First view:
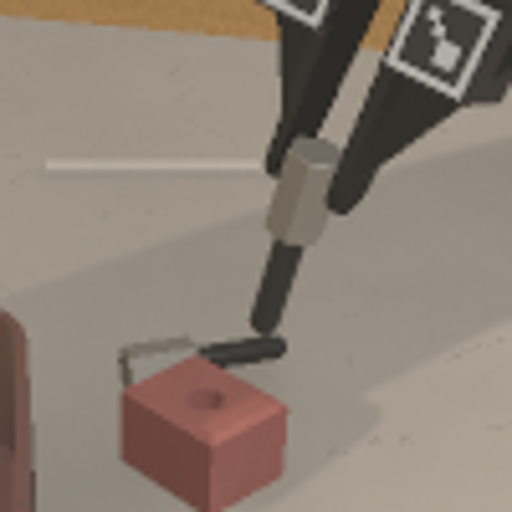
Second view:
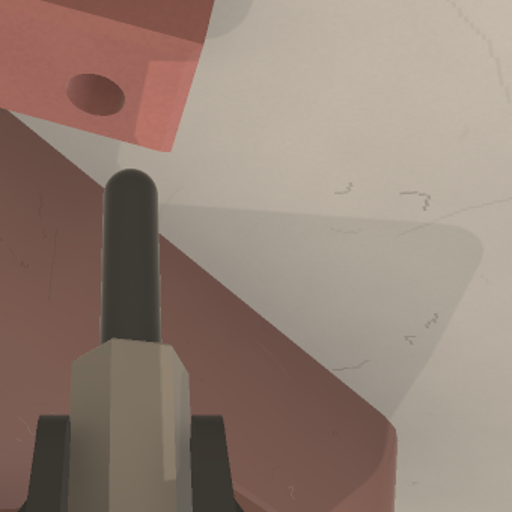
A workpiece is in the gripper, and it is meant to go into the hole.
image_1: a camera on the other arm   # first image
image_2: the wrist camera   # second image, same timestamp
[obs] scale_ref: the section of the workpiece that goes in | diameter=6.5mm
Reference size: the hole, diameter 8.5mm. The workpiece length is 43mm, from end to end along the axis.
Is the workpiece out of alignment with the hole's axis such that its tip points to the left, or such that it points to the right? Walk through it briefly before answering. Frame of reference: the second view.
Tip at (130, 174)
30 mm back along its center line: (130, 407)
If it were straight, that would be at (66, 404)
The difference has a component of 62.1 px to the right
At about 9.88 px/mm, that's 62.1 / 9.88 = 6.3 mm
Its rear end leans asin(6.3 / 30) = 12° that way, so its tip points to the left
=> Left
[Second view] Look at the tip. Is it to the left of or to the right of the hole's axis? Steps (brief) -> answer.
Tip at (130, 174), hole at (95, 95)
Gap along the axis ≈ 17.4 mm
Pushed straight in, it lands at (159, 72)
Its miss has a component of 54.6 px to the right
Scale that way ≈ 7.43 px/mm
Offset = 54.6 / 7.43 = 7.3 mm
=> Right
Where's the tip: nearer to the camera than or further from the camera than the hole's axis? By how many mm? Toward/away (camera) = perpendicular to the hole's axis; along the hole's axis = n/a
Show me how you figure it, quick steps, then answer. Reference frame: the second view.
The second view: tip at (130, 174), hole at (95, 95)
The first view: tip at (261, 331), hole at (205, 399)
Let g be the gap along the axis, d the offset away from the second view's camera, and s the offset to the right in the second view
s ≈ 7.4 mm
In the second view it looks 7.8 mm out along the axis: 0.76 g + 0.64 d - 0.02 s = 7.8
In the first view it looks 14.7 mm out along the axis: 0.84 g - 0.37 d - 0.4 s = 14.7
Solving: g = 17.4 mm, d = -8.2 mm
=> 8.2 mm nearer
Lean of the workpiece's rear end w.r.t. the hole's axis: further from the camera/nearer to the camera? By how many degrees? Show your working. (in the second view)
If it were straight, the workpiece would be seen about 54° from end-on
It's seen about 51° from end-on
Its rear end leans 54 - 51 = 3° nearer to the camera, so its tip points further from the camera
=> 3° nearer
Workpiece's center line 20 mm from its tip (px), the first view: (286, 252)
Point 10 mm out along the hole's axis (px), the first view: (206, 360)
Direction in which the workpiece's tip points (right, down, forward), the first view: [-0.17, 0.72, 0.67]
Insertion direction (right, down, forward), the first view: [0.01, 0.81, 0.59]
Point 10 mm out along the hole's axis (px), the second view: (77, 150)
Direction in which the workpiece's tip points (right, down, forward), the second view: [0.00, -0.75, 0.66]
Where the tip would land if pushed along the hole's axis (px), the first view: (256, 401)
